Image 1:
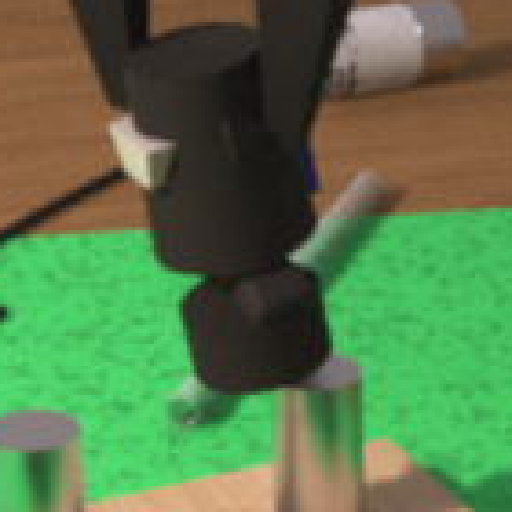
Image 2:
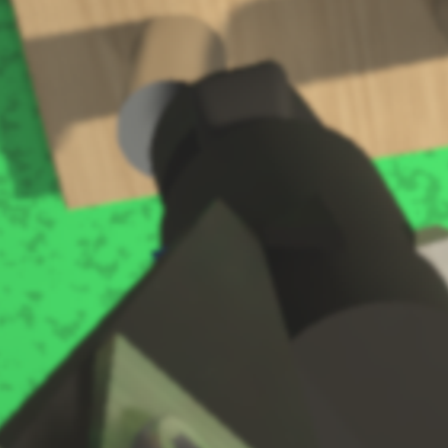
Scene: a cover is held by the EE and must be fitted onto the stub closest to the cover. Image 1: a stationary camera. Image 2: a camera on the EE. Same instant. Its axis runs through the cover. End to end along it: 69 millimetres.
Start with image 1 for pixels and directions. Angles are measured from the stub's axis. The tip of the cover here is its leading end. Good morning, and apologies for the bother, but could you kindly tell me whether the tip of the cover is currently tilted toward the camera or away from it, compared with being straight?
Away

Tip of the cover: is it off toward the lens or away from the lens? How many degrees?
Away from the lens, 5°

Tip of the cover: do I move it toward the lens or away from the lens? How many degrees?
Toward the lens, 5°

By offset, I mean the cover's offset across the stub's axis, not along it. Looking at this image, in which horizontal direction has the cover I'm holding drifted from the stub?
To the left.

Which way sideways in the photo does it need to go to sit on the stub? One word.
right

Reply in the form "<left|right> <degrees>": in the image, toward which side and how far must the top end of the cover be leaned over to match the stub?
right 10

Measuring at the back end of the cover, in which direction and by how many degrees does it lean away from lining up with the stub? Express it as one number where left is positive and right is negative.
+10°

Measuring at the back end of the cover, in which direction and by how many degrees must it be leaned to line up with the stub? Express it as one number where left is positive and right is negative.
-10°
